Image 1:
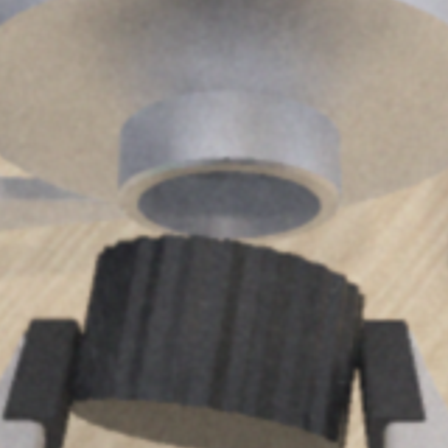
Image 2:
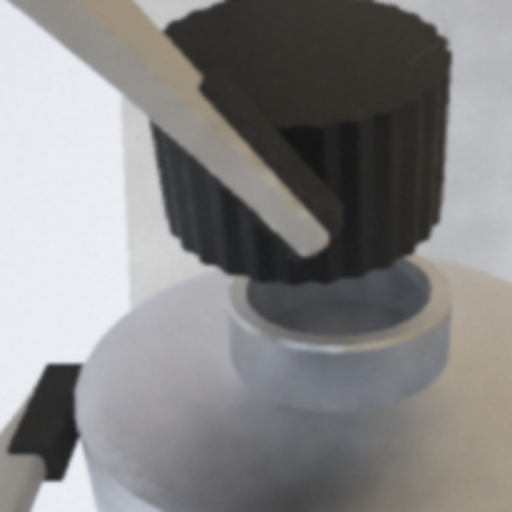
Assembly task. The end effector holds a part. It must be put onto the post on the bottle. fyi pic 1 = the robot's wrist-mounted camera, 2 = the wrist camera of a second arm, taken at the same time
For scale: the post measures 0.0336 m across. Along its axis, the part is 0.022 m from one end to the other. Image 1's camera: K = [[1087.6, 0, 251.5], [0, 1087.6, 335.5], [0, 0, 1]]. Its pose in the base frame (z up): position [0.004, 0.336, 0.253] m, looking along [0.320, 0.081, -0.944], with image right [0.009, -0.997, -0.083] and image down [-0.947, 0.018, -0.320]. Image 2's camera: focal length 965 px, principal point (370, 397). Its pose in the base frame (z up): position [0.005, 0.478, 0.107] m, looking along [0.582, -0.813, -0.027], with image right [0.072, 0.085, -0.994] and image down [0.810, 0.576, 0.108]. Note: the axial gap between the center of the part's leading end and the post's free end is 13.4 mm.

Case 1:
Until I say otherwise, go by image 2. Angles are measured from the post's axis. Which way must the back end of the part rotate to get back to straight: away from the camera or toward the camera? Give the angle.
Away from the camera, 8.6°
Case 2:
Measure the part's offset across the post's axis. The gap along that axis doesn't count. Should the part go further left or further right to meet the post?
right
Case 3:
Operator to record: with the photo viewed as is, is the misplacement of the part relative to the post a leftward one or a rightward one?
Leftward
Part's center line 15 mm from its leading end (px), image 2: (299, 101)
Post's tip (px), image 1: (229, 207)
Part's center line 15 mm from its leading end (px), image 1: (214, 385)
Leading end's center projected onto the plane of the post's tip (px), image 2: (308, 286)
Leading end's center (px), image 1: (230, 283)
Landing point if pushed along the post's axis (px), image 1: (231, 196)
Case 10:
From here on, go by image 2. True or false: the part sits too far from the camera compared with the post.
True
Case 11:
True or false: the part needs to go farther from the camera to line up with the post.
False
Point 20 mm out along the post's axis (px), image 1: (228, 336)
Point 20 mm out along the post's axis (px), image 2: (336, 157)
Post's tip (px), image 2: (338, 287)
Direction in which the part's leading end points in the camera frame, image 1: [0.15, -0.96, 0.25]
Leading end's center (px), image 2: (304, 201)
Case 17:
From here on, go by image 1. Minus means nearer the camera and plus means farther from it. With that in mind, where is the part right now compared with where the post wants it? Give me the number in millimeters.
-5 mm
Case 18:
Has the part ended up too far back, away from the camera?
No
